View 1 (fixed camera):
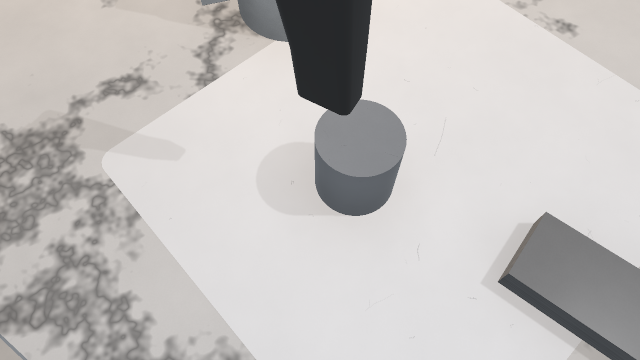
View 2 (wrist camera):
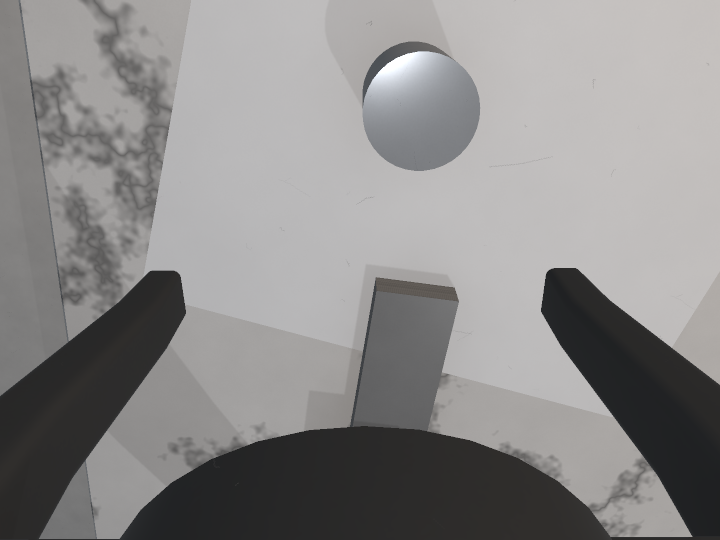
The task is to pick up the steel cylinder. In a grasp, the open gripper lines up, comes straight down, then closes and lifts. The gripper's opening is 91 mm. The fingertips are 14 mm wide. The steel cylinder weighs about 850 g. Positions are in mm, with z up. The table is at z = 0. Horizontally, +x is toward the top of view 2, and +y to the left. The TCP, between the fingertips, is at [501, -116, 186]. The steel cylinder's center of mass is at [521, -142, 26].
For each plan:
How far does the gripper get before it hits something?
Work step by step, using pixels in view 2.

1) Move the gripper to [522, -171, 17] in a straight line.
Path of the gripper's tip: [363, 293] to [473, 97]
Height above the table: 186 mm to 17 mm
After 149 mm, a finger hits the steel cylinder at [362, 106].
Answer: About 149 mm
